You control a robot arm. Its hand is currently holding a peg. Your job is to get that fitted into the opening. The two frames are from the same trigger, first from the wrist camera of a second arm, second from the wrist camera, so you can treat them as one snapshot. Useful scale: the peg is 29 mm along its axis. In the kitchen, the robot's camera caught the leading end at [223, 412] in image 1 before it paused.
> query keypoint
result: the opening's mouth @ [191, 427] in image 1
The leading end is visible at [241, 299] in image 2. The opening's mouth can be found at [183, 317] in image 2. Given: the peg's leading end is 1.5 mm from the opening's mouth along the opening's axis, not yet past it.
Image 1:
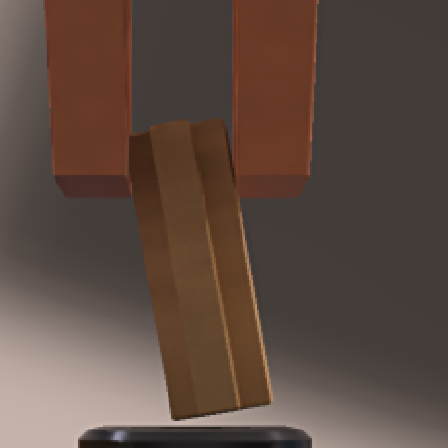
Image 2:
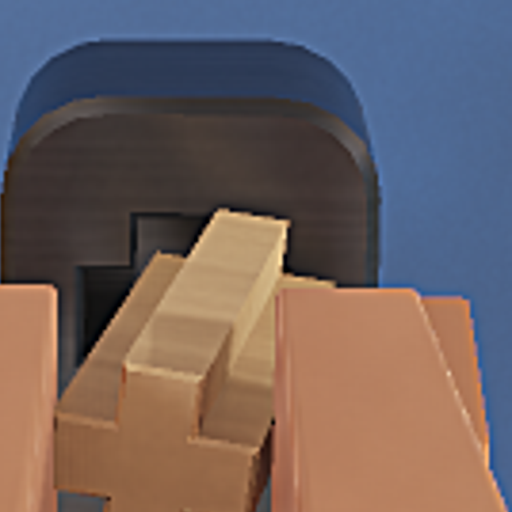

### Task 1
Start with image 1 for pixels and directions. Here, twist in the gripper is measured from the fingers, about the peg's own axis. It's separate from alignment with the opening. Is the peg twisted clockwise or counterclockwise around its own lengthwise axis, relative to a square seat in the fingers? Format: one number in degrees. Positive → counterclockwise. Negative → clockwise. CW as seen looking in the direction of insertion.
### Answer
-7
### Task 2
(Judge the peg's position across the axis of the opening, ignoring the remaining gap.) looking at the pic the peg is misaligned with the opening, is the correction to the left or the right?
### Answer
to the left
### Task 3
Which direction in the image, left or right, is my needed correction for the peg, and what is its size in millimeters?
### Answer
Left, 3 mm
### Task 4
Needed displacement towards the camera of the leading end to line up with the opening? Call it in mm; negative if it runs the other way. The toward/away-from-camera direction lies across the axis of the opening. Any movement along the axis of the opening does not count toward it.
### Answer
2
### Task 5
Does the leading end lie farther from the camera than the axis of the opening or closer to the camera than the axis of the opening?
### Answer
Farther
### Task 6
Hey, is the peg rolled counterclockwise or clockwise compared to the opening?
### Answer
Clockwise
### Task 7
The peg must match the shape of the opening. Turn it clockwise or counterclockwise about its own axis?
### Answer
Counterclockwise
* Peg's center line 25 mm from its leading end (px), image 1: [181, 168]
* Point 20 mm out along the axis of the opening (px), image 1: [191, 227]
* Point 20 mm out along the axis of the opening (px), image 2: [183, 432]
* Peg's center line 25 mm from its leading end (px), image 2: [164, 443]
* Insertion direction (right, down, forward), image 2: [0.02, -0.29, 0.96]
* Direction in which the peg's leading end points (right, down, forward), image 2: [0.19, -0.28, 0.94]
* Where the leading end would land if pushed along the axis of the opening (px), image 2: [241, 292]
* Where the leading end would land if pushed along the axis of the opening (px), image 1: [223, 427]
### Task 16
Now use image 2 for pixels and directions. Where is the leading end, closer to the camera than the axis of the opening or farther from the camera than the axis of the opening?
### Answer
Closer
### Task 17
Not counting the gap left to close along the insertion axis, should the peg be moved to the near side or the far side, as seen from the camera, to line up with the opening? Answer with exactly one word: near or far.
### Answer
far
